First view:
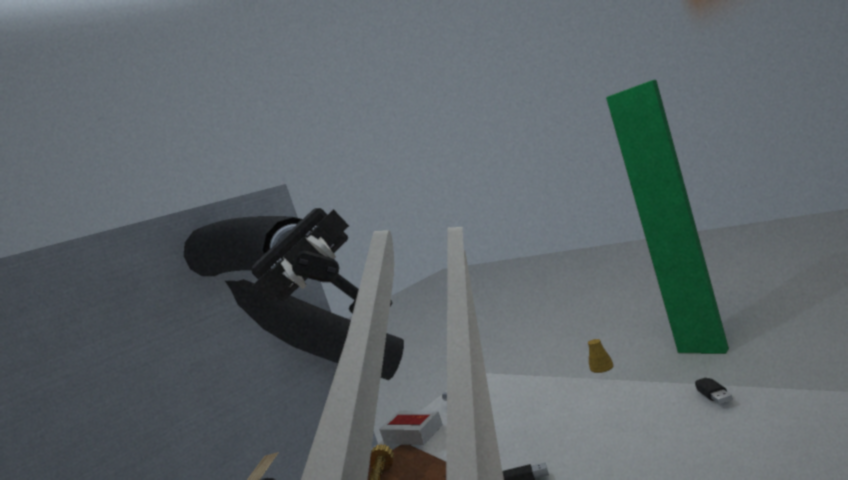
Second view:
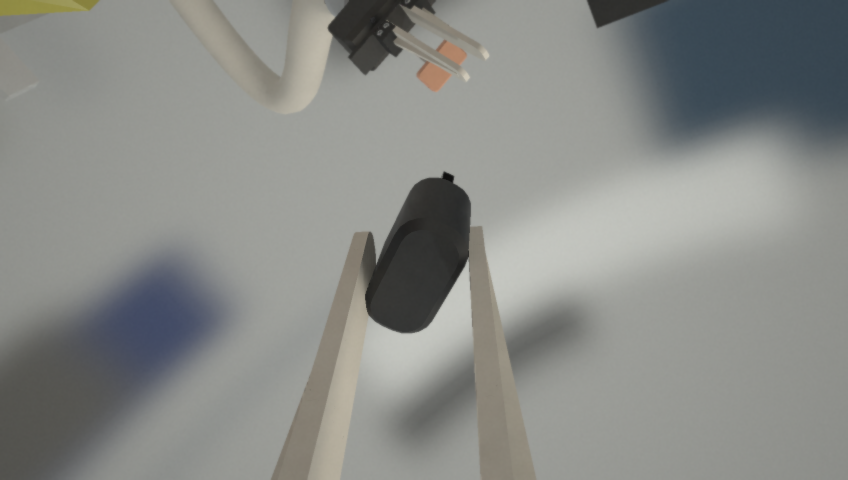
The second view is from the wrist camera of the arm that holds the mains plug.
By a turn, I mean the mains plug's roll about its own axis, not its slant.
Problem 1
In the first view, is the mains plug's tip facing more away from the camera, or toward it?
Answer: toward

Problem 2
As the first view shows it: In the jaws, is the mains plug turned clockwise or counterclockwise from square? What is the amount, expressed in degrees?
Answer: counterclockwise, 29°
